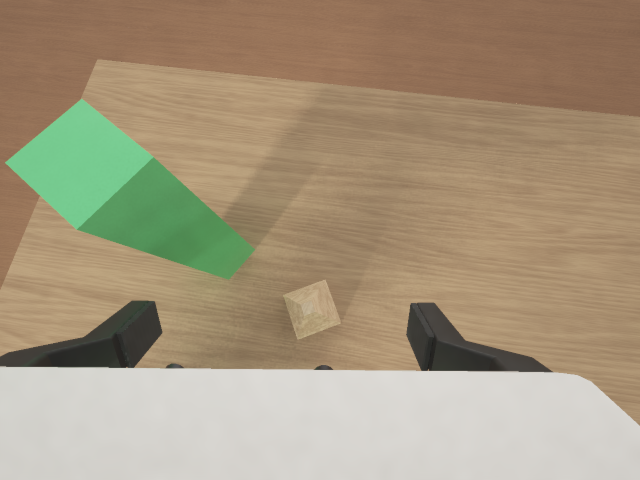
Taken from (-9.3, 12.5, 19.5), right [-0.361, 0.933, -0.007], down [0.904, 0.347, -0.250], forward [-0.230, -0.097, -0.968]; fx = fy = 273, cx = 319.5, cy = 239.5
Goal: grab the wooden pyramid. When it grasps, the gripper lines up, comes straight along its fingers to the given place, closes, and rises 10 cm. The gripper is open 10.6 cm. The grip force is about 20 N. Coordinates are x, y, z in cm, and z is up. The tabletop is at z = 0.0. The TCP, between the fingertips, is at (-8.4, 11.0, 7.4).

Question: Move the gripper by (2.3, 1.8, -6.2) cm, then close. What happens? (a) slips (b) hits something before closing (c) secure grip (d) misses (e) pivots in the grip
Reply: d

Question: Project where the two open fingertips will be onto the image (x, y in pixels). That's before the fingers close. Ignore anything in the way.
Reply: (224, 361) and (395, 363)

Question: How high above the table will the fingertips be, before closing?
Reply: 1.3 cm
